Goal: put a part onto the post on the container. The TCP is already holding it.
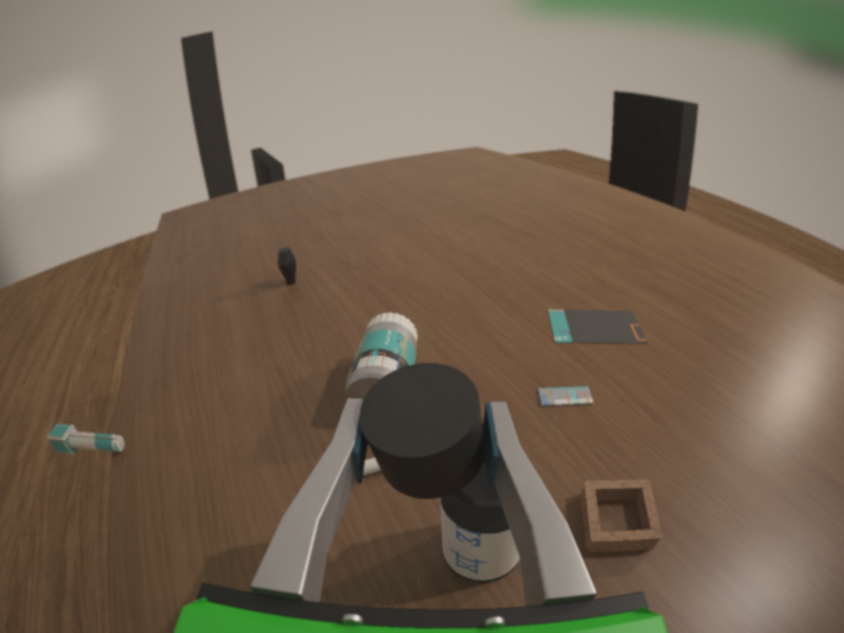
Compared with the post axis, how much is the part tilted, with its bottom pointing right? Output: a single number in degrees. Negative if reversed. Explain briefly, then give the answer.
Bottom at [431, 452]
20 mm back along its center line: [423, 422]
If it were straight, that would be at [429, 417]
The difference has a component of 5.7 px left
At about 2.72 px/mm, that's 5.7 / 2.72 = 2.1 mm
Its top leans asin(2.1 / 20) = 6° that way, so its bottom points right
So: 6

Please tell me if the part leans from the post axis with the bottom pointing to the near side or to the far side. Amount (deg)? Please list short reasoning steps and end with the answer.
If it were straight, the part would be seen about 41° from end-on
It's seen about 35° from end-on
Its top leans 41 - 35 = 6° to the near side, so its bottom points to the far side
So: 6° to the far side

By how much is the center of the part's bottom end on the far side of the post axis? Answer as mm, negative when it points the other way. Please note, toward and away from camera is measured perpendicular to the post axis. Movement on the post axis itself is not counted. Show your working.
Bottom at [431, 452], post at [489, 470]
Gap along the axis ≈ 12.0 mm
Pushed straight on, it lands at [433, 470]
Its miss has a component of 0.1 px to the far side
Scale that way ≈ 1.86 px/mm
Offset = 0.1 / 1.86 = 0.1 mm
So: 0.1

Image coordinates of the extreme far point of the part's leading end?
[433, 411]

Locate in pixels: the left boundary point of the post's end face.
[445, 471]

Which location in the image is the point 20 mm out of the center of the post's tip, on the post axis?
[491, 438]

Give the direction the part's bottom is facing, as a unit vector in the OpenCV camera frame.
[0.17, 0.76, 0.62]
